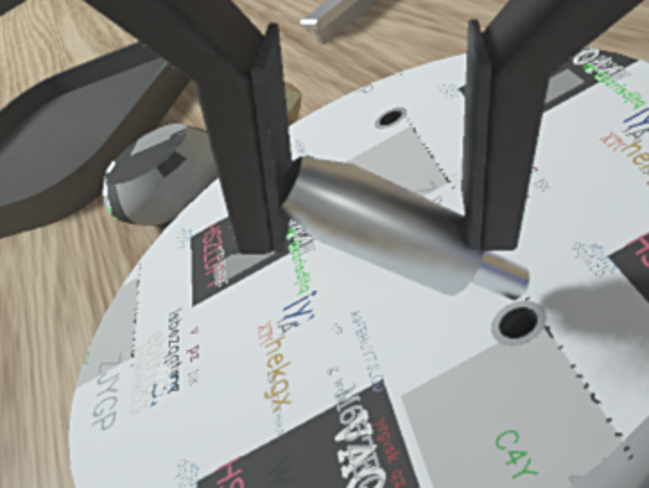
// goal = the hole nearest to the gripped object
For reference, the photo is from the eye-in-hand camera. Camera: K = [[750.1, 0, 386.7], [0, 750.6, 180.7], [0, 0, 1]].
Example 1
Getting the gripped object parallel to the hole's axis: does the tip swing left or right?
Left
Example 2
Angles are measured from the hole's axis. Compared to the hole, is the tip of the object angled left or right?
Right.
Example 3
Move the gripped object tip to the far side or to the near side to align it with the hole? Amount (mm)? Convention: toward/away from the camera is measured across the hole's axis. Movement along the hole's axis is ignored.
Near side, 3.0 mm
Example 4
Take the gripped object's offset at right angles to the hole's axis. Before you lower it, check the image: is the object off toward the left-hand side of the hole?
No
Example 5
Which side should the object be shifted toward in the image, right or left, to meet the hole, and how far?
Left, 3.1 mm
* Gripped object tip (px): (522, 285)
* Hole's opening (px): (518, 322)
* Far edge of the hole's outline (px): (511, 309)
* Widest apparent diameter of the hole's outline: 41 px
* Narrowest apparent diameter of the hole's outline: 30 px
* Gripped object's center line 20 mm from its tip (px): (409, 235)
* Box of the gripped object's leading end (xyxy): [514, 273, 530, 297]
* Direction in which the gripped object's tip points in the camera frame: [0.85, 0.40, 0.33]
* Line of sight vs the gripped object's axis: 58°
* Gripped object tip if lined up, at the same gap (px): (510, 306)
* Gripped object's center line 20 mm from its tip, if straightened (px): (474, 186)
